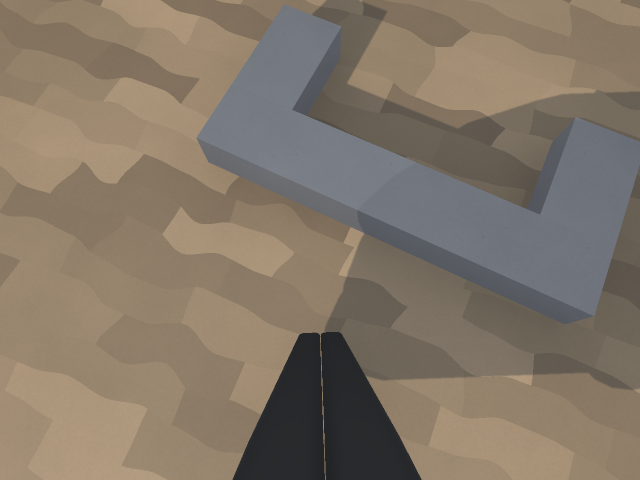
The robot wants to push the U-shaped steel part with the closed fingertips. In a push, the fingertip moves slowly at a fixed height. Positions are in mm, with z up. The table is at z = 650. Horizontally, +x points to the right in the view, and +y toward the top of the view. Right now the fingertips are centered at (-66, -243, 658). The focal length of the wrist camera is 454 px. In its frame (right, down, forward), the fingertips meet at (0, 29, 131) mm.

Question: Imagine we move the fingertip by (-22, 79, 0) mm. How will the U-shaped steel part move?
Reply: It slides, and turns clockwise by about 15° (seen from above).

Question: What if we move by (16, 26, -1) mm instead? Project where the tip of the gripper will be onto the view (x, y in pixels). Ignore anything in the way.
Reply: (371, 255)

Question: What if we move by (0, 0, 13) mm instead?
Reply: (320, 336)

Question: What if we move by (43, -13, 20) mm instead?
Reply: (499, 388)
